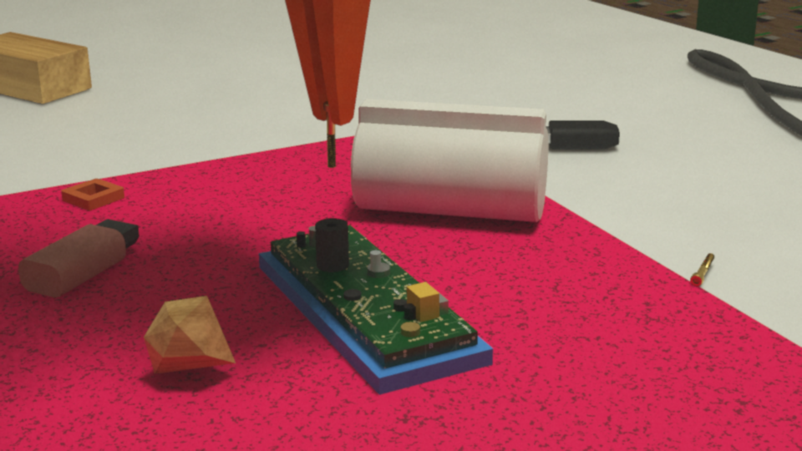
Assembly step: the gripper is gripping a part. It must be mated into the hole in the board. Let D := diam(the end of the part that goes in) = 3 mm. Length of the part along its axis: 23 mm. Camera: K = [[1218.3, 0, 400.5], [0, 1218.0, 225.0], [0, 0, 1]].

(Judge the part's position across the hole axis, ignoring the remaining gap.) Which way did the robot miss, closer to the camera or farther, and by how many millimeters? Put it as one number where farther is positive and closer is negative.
+1 mm
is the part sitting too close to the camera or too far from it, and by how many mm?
too far from the camera, 1 mm
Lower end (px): (331, 166)
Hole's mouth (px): (331, 224)
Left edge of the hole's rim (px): (326, 224)
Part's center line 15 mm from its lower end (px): (330, 125)
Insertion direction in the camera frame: [0.01, 0.92, 0.39]
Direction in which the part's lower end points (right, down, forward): [-0.01, 0.89, 0.45]
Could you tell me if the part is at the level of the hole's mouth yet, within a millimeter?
No
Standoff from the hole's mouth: 21 mm
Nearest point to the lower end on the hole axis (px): (329, 168)
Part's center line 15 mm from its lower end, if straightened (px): (330, 124)
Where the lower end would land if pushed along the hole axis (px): (333, 222)
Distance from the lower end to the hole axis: 2 mm
